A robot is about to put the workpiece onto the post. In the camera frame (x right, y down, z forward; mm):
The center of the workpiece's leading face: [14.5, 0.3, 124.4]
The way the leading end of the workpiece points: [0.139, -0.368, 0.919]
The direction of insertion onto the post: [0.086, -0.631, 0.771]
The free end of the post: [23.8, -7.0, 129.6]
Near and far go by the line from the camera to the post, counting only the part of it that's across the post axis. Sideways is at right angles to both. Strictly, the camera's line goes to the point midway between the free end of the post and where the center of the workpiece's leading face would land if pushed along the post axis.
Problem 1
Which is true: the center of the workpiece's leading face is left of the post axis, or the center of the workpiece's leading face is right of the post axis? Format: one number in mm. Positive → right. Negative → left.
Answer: -8.8
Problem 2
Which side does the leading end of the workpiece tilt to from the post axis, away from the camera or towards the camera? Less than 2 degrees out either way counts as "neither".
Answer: Away
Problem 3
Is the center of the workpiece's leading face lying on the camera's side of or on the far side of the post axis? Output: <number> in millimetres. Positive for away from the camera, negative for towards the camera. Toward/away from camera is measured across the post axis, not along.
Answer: 1.2
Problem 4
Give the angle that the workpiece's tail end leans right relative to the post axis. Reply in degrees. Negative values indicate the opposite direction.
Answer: -1
